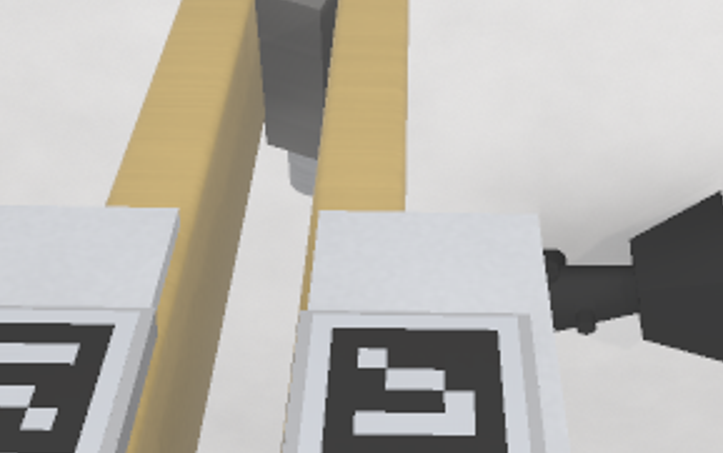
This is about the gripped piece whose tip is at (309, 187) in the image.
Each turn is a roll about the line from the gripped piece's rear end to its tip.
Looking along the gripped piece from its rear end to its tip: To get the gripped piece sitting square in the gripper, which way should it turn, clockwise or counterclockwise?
counterclockwise
